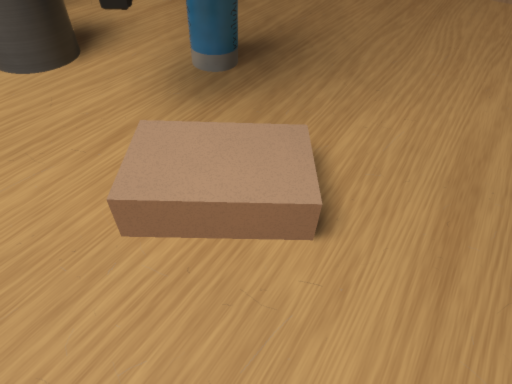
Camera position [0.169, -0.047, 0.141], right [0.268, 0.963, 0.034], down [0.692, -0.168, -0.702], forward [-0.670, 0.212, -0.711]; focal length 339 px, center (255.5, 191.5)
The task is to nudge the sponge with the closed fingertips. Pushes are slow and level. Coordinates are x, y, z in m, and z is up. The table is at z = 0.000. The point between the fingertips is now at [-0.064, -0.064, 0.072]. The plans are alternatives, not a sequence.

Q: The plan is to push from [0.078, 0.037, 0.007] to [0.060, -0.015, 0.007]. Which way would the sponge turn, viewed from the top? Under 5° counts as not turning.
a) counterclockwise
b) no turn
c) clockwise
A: c

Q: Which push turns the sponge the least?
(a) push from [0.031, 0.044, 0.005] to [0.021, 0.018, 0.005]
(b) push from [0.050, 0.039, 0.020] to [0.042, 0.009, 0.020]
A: (b)

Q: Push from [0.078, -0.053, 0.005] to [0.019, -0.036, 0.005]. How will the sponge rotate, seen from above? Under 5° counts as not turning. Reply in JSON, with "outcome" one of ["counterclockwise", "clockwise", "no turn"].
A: {"outcome": "clockwise"}

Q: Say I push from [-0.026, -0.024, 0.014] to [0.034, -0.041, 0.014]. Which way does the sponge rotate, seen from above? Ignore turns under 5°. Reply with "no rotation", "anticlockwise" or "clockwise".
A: anticlockwise

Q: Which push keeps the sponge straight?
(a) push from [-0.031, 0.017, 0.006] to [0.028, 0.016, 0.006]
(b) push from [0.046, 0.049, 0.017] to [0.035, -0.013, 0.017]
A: (b)

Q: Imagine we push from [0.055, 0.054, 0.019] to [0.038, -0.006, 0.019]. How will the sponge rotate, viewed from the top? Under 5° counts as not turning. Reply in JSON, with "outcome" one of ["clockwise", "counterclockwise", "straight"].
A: {"outcome": "straight"}

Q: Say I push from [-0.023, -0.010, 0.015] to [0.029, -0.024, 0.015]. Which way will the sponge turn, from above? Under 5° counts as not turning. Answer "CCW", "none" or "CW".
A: none

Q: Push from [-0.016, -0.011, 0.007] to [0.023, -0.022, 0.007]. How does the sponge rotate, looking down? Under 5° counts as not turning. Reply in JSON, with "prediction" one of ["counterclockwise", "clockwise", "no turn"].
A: {"prediction": "no turn"}

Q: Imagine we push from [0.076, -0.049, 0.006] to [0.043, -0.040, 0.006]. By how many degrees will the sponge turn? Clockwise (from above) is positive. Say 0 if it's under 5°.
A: 9
